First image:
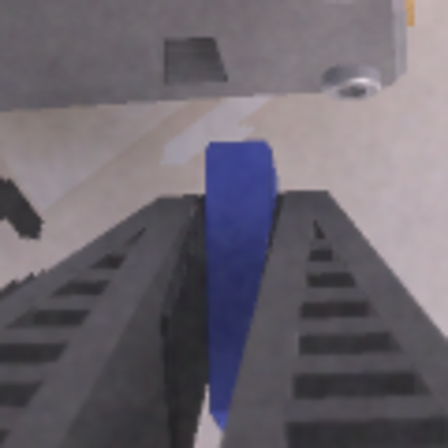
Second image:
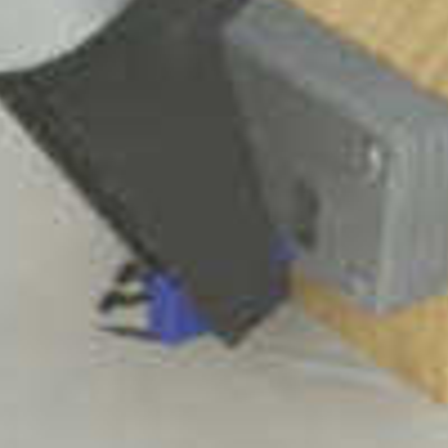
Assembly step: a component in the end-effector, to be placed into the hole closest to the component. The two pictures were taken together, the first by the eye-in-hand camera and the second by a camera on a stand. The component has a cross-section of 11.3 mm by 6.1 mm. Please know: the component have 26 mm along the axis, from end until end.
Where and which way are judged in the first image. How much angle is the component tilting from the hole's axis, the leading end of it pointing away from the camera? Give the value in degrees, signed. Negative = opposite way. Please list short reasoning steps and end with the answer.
Leading end at (242,157)
10 mm back along its center line: (244,258)
If it were straight, that would be at (244,258)
The difference has a component of 0.0 px away from the camera
At about 2.76 px/mm, that's 0.0 / 2.76 = 0.0 mm
Its back end leans asin(0.0 / 10) = 0° that way
=> 0

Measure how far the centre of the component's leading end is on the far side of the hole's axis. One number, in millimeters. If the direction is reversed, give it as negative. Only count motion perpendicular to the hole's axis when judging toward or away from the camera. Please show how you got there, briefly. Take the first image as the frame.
The first image: leading end at (242,157), hole at (188,61)
The second image: leading end at (281,267), hole at (304,214)
Let g be the gap along the axis, d the offset away from the first image's camera, and s the offset to the right in the first image
s ≈ 5.0 mm
In the first image it looks 9.2 mm out along the axis: 0.93 g + 0.37 d - 0.01 s = 9.2
In the second image it looks 7.1 mm across the axis (down is positive): 0.71 d + 0.7 s = 7.1
Solving: g = 7.9 mm, d = 5.1 mm
=> 5.1

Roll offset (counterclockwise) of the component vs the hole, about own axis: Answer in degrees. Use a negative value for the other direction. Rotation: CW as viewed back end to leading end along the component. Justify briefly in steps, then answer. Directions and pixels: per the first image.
Across its leading end, its midline runs from (214,158) to (270,156)
Matched to the hole, that would run from (214,159) to (270,156)
So it's rolled about 1° clockwise
=> -1

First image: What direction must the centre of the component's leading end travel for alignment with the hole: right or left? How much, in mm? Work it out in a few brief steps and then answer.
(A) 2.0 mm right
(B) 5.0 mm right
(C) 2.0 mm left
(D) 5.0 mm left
Leading end at (242,157), hole at (188,61)
Gap along the axis ≈ 7.9 mm
Pushed straight in, it lands at (240,80)
Its miss has a component of 52.3 px right
Scale that way ≈ 10.43 px/mm
Offset = 52.3 / 10.43 = 5.0 mm
=> D

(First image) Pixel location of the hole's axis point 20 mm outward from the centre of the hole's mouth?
(190,266)

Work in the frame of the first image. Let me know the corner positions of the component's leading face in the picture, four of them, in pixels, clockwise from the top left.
(209,141), (266,138), (273,173), (219,175)

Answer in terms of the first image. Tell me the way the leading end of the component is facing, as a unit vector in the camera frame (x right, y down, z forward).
[-0.03, -0.97, 0.23]

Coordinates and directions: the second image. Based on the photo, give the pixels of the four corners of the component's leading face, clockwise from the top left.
(274,233), (295,248), (289,301), (268,286)

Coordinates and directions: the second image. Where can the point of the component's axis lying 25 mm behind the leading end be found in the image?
(164,308)

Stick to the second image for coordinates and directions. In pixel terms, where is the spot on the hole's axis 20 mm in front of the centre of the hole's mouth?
(211,246)

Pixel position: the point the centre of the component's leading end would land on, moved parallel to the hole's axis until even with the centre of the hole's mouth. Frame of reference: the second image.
(318,254)
